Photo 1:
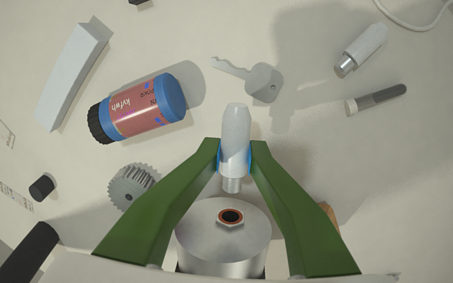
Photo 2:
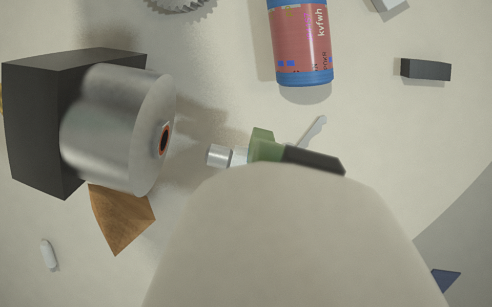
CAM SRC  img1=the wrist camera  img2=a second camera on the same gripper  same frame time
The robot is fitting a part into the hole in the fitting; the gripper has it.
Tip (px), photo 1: (231, 190)
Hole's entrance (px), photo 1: (230, 216)
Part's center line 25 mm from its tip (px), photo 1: (234, 155)
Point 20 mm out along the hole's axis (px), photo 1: (232, 193)
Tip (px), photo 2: (206, 153)
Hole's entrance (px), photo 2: (164, 140)
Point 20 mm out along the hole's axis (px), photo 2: (197, 148)
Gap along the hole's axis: 26 mm
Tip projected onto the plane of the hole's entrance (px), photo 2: (161, 142)
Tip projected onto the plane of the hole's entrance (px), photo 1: (229, 220)

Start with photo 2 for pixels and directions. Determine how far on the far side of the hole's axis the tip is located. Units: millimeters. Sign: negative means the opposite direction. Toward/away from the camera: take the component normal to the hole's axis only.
-4

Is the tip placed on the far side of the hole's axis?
No

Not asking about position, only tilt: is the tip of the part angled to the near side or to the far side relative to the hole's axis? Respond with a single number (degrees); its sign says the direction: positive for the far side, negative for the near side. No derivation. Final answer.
0.0

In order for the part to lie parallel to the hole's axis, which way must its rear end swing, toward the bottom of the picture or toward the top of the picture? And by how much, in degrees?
0.0 degrees
